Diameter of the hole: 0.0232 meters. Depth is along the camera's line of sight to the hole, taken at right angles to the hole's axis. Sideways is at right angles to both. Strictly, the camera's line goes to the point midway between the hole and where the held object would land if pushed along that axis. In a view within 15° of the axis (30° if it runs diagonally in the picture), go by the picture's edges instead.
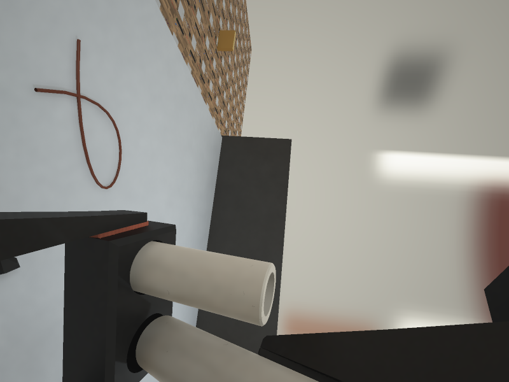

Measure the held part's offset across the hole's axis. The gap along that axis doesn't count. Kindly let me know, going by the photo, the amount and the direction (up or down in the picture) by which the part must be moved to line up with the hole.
Down, 1 mm
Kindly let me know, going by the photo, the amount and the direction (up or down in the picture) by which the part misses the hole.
Up, 1 mm
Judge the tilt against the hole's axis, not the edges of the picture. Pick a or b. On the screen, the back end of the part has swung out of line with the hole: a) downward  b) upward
a
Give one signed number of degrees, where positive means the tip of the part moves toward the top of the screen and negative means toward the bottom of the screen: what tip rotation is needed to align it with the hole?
-6
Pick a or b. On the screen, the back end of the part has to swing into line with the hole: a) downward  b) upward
b
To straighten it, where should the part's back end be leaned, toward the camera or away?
It should be leaned away from the camera.
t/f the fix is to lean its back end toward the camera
false
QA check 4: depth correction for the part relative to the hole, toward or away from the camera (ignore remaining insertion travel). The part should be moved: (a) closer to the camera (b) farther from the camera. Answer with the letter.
a
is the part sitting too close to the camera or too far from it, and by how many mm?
too far from the camera, 2 mm
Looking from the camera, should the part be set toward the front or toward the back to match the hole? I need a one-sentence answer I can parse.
It should be set toward the front.
